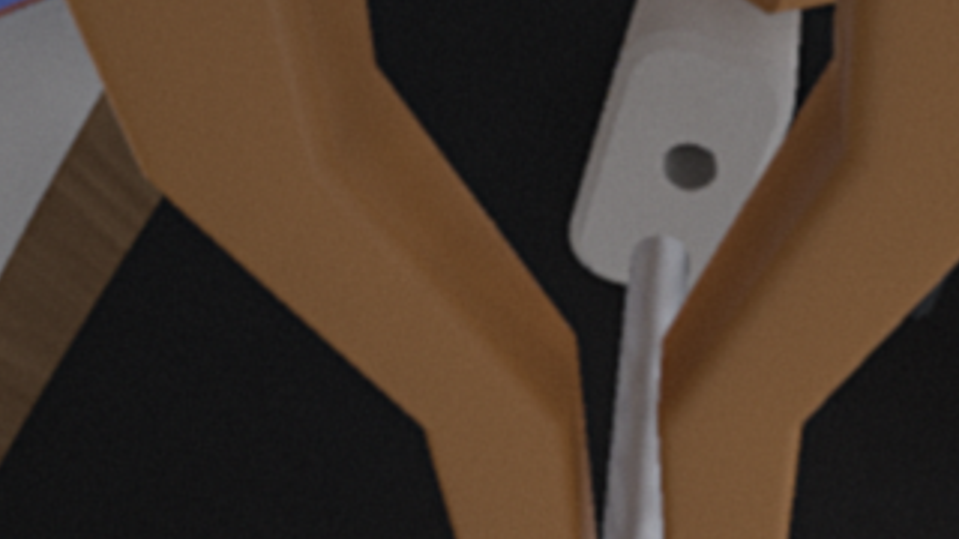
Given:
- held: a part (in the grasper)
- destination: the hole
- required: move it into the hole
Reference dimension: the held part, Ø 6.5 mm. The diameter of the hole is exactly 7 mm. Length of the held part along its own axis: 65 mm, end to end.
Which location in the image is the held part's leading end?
(660, 259)
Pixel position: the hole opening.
(689, 167)
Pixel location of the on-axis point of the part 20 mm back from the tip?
(651, 373)
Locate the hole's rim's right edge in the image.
(716, 172)
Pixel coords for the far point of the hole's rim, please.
(684, 190)
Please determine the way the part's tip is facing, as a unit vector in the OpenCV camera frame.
[0.02, -0.74, 0.67]
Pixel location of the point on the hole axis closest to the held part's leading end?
(670, 270)
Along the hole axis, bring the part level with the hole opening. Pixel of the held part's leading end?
(679, 156)
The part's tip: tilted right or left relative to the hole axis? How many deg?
4° left
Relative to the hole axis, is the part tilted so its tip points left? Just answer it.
Yes
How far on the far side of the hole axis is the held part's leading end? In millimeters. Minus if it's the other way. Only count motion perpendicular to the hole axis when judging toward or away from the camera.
-1.3
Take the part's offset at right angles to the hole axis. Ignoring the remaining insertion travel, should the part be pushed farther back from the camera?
Yes.
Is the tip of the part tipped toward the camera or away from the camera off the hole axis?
Toward
